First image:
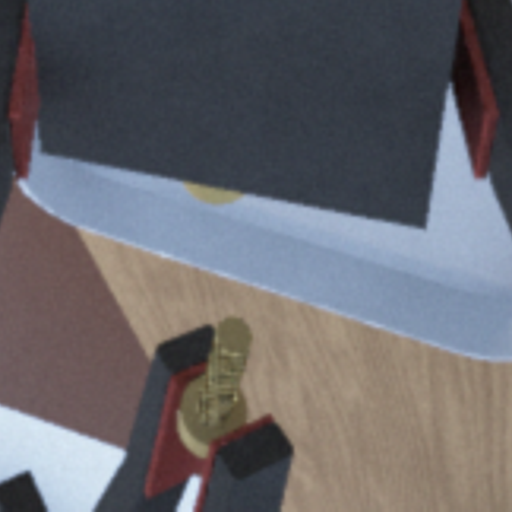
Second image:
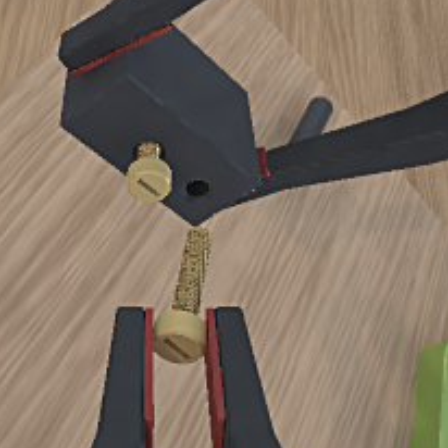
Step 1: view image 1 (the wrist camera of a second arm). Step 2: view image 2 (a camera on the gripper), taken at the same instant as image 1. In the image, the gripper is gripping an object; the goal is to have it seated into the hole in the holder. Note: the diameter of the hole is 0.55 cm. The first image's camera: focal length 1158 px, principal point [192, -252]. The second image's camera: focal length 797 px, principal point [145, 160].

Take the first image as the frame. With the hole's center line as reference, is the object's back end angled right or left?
left

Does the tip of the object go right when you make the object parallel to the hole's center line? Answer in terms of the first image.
no

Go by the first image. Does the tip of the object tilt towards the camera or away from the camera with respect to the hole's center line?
towards

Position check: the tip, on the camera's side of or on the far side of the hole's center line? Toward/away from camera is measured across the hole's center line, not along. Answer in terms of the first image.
camera's side
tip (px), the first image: [233, 335]
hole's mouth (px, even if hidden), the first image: [353, 136]
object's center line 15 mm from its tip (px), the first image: [220, 386]
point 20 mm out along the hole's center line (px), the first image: [342, 247]
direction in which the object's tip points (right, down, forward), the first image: [0.10, -0.78, -0.62]
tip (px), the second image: [200, 235]
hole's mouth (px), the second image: [197, 191]
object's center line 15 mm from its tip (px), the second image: [188, 294]
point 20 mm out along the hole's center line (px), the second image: [202, 255]
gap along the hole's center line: 28.5 mm
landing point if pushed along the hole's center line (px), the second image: [193, 142]
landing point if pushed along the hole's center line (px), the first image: [239, 179]

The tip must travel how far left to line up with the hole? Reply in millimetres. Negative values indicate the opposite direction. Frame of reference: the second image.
-0.1
